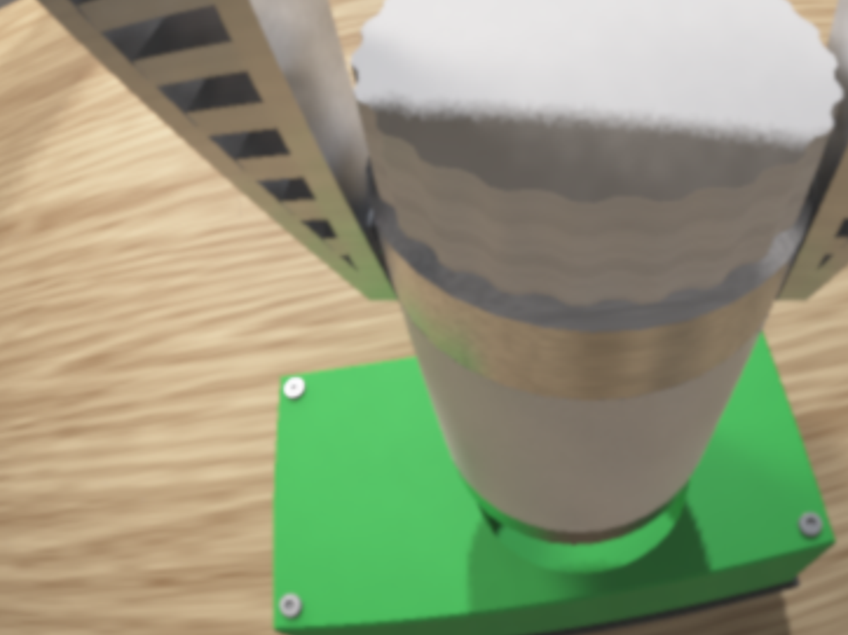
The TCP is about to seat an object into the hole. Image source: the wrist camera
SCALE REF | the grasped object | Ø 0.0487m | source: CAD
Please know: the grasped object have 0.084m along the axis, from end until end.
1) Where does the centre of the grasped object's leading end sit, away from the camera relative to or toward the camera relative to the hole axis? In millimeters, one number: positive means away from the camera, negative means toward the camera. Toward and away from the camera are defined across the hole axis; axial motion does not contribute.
-1.3
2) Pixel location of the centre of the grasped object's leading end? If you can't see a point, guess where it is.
(574, 426)
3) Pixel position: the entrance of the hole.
(580, 465)
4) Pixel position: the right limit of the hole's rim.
(689, 456)
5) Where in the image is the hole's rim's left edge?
(471, 472)
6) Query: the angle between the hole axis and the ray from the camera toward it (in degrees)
21.9
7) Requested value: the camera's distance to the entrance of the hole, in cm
15.1 cm
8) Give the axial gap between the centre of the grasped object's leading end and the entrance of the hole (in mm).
24.0
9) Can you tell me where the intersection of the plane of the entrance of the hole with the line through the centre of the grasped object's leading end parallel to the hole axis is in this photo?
(578, 471)
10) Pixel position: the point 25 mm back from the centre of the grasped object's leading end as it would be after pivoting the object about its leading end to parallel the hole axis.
(569, 360)
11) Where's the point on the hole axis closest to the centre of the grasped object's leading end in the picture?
(577, 420)
